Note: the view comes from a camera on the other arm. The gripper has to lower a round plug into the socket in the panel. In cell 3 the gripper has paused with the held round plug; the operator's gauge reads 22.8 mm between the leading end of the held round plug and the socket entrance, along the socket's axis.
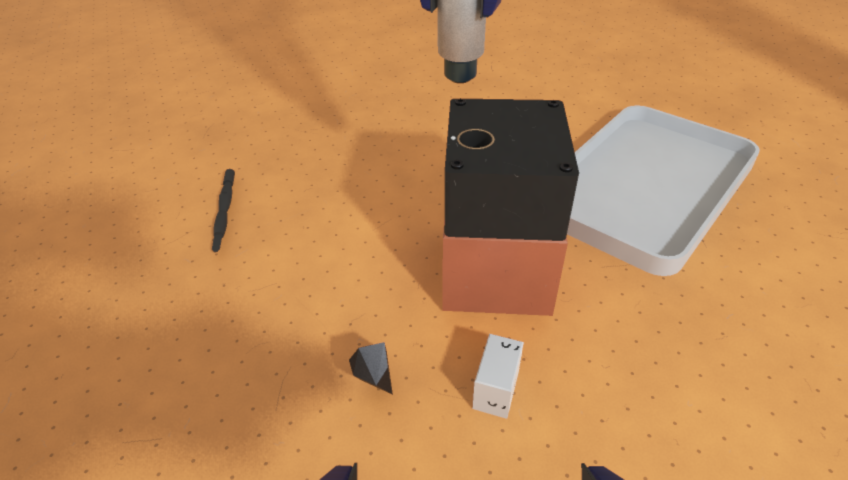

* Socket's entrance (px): (475, 138)
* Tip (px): (460, 77)
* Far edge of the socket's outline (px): (475, 130)
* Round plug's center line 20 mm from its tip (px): (461, 37)
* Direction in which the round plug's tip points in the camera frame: [0.03, 0.69, 0.72]
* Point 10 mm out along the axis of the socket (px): (476, 120)
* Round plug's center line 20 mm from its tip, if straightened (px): (461, 36)

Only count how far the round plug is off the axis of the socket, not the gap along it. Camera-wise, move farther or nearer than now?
Nearer

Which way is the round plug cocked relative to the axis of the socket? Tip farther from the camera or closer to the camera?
Farther

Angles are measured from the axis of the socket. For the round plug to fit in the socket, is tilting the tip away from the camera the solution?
No
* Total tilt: 4.6°
